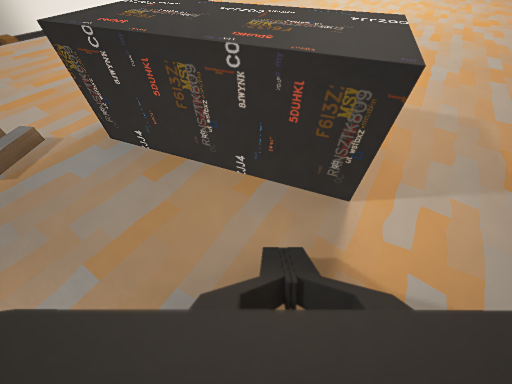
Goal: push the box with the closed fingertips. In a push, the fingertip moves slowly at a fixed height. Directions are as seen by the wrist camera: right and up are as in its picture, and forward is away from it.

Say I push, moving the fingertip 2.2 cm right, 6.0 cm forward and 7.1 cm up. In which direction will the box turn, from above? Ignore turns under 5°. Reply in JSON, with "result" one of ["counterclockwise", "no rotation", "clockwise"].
{"result": "counterclockwise"}
